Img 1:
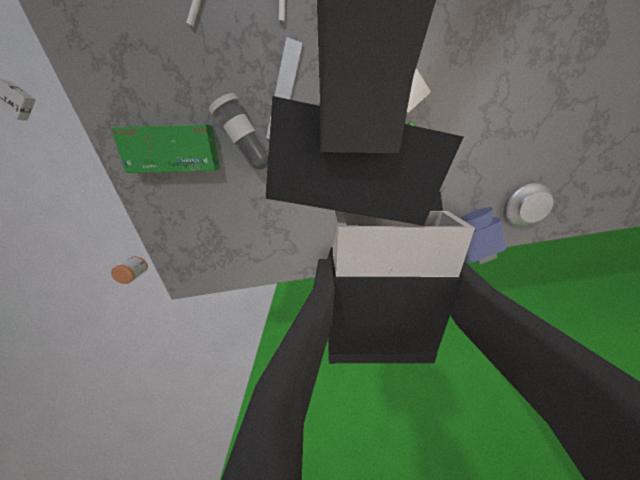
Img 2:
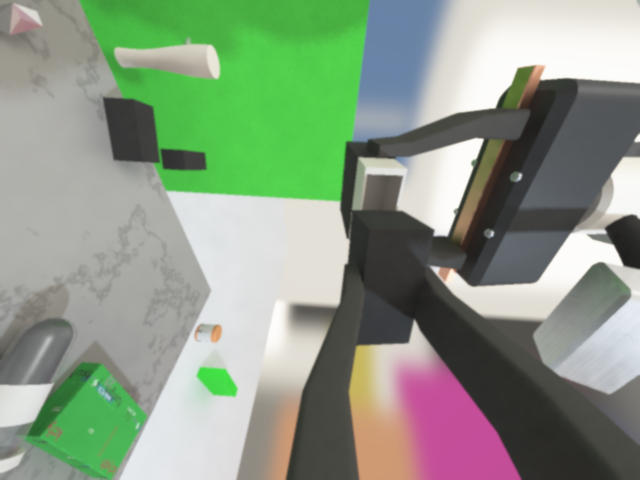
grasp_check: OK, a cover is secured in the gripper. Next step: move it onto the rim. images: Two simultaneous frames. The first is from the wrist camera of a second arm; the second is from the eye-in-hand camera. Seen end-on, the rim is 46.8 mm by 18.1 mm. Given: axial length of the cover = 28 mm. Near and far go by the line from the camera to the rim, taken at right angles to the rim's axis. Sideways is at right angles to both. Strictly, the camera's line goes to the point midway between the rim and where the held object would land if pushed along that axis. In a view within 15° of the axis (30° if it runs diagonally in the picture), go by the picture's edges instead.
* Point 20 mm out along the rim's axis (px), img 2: (388, 239)
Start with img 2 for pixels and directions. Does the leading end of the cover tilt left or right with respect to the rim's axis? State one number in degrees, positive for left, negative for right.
8
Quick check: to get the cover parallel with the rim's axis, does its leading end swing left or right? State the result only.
Right
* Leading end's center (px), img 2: (370, 261)
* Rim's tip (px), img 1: (398, 218)
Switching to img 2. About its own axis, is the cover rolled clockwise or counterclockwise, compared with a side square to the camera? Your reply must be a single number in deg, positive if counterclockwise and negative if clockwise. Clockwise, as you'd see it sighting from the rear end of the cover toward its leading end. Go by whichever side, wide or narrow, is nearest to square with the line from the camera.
-36
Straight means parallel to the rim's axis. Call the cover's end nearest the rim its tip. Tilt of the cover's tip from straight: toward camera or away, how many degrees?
Away, 7°
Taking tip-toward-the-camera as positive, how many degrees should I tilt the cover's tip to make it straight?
7 degrees
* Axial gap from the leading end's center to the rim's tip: 6.3 mm
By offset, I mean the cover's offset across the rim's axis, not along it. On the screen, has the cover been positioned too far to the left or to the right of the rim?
It has been positioned too far to the left.
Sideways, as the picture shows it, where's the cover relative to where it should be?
Too far left
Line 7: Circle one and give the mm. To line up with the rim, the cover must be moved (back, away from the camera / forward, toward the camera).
Forward, toward the camera, 18.0 mm
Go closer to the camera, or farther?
Closer.
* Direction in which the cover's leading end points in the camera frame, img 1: [-0.18, 0.85, 0.49]
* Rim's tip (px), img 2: (377, 217)
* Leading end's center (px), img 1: (343, 200)
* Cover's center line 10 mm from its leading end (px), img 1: (350, 173)
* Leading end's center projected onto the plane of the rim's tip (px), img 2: (368, 254)
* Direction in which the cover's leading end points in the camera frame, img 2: [-0.09, -0.37, 0.93]
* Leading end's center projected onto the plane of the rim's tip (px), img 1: (342, 216)
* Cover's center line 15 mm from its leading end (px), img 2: (380, 276)
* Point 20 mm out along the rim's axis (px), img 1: (408, 162)
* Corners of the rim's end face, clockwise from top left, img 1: (334, 209), (447, 210), (474, 227), (338, 226)
